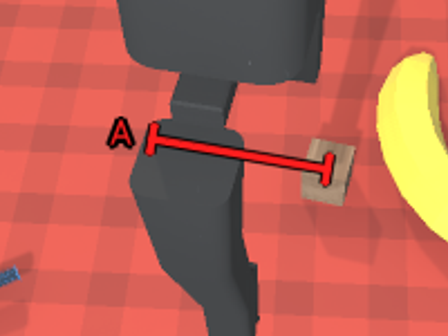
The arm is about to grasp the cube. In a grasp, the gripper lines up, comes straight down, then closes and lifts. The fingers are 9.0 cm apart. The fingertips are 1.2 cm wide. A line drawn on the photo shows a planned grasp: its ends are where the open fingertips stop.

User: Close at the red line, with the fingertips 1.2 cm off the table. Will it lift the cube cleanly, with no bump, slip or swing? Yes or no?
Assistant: No
